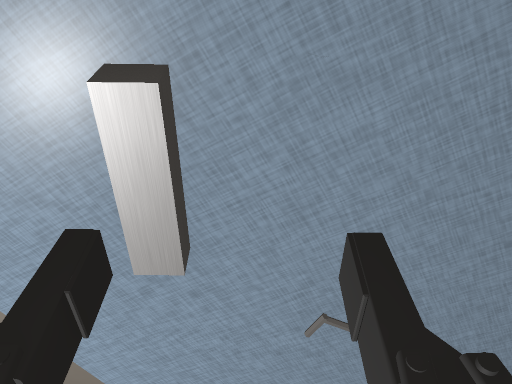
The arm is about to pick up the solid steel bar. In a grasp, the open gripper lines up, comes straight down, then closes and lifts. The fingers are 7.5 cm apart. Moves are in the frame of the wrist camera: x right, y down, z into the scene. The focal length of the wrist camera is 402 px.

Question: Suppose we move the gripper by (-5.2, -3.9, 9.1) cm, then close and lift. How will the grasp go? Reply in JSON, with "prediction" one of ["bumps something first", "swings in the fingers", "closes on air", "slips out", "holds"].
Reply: {"prediction": "holds"}
